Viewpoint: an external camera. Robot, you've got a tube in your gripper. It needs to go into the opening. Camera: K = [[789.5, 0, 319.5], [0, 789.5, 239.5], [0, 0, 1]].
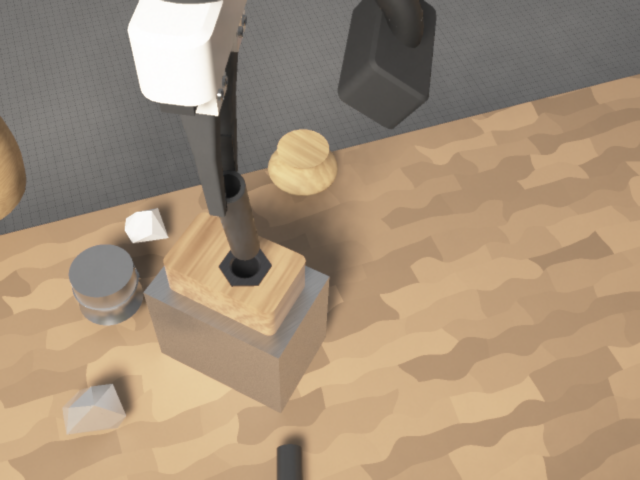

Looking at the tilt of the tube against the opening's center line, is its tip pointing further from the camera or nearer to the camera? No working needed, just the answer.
Further
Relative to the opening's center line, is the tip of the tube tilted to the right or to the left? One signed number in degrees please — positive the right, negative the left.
4
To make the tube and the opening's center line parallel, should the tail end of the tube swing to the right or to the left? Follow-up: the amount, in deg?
Right, 4°
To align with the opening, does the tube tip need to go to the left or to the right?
Left
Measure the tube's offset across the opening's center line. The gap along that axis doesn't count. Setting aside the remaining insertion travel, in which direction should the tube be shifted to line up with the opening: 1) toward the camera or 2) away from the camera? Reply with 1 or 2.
2
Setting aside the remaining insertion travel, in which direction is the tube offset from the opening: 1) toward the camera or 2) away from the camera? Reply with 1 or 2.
1
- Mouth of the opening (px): (245, 265)
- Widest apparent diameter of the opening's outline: 28 px
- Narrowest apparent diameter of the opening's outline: 23 px
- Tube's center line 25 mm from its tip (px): (241, 233)
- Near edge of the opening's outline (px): (246, 277)
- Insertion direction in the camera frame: [-0.02, 0.58, 0.81]
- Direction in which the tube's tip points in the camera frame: [0.00, 0.32, 0.95]
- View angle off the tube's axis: 19°
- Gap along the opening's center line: 31 mm
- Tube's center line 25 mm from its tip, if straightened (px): (243, 223)
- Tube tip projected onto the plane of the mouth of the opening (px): (247, 272)
